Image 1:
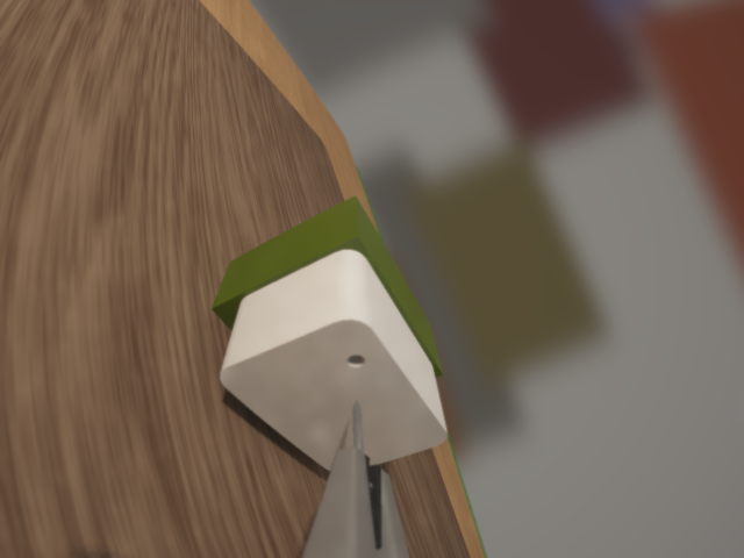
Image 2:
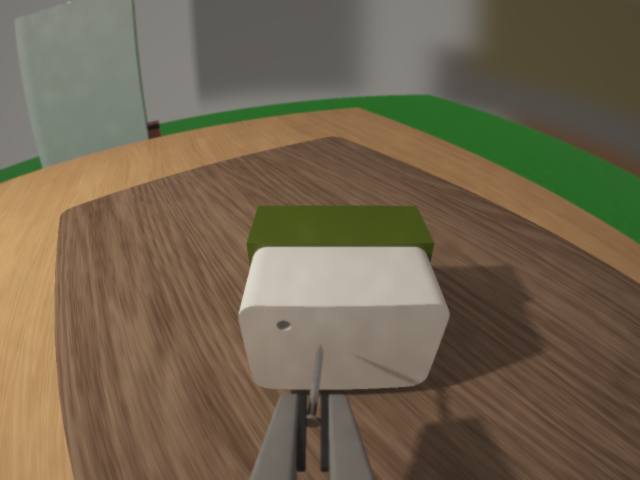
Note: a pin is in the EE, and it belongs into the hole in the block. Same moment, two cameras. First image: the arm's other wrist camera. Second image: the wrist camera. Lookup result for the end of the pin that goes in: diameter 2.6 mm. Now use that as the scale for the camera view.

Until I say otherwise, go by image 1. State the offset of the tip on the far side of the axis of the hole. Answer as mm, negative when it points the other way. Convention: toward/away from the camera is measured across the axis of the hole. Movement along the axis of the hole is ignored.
13.9
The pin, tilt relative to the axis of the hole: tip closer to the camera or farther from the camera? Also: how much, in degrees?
farther, 6°
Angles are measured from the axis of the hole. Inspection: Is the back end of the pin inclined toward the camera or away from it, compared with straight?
The back end is inclined 6° toward the camera.
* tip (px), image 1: [356, 400]
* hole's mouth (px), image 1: [356, 361]
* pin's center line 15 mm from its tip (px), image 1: [358, 440]
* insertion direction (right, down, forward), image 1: [-0.06, -0.58, 0.81]
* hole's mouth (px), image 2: [283, 325]
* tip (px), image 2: [320, 344]
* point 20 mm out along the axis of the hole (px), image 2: [278, 375]
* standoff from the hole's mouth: 2.7 mm
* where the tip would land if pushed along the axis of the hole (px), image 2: [320, 338]
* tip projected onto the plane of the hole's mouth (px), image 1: [356, 392]
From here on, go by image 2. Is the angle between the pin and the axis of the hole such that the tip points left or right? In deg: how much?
right, 6°
